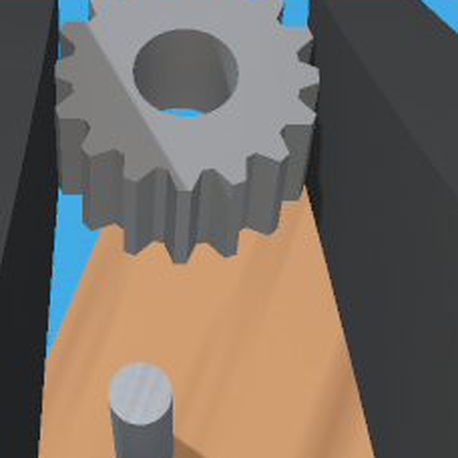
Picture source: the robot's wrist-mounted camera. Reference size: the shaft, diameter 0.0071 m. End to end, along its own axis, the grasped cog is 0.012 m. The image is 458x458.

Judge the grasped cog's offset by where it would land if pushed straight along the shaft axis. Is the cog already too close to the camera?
No

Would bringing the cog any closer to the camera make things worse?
No

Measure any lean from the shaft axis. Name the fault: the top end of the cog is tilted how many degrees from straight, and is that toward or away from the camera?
6 degrees away from the camera

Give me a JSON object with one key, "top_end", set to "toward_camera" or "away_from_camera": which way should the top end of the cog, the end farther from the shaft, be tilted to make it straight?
{"top_end": "toward_camera"}
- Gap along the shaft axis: 57.4 mm
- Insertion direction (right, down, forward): [0.04, 0.49, 0.87]
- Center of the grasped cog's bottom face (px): (180, 149)
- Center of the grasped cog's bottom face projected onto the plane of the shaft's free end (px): (182, 373)
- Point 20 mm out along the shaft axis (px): (135, 331)
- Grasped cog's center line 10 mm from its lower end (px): (185, 83)
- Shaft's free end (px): (140, 393)
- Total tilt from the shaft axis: 6°
